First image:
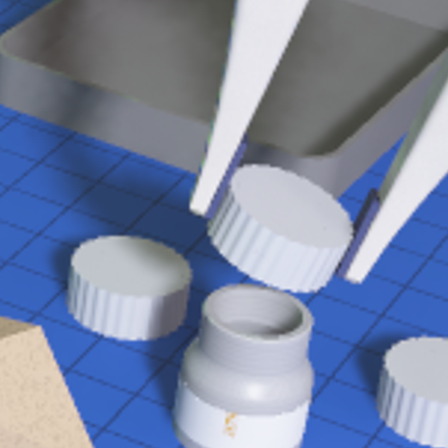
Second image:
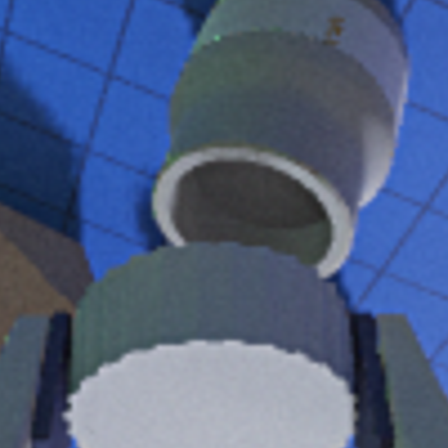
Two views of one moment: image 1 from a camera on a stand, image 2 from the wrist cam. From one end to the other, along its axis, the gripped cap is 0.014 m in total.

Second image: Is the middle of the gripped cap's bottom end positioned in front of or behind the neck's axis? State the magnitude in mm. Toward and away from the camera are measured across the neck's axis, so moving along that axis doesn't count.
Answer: Behind, 0.5 mm
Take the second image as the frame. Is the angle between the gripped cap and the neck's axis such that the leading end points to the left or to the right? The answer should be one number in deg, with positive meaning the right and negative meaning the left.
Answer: -16
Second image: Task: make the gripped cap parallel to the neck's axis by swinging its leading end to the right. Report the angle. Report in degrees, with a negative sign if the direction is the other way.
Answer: 16
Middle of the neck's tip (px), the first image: (258, 311)
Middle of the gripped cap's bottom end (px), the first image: (268, 249)
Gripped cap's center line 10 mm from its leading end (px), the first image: (284, 219)
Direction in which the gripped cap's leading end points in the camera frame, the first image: [-0.34, 0.77, 0.54]
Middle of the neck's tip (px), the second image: (249, 222)
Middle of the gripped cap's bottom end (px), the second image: (211, 331)
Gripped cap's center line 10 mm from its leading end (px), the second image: (212, 395)
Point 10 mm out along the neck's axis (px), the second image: (232, 274)
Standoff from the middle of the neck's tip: 19.6 mm
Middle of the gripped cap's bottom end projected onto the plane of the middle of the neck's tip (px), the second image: (248, 224)
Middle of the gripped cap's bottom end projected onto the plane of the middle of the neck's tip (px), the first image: (257, 312)
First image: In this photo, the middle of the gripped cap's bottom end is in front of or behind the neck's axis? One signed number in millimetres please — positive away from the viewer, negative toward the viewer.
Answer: -0.5
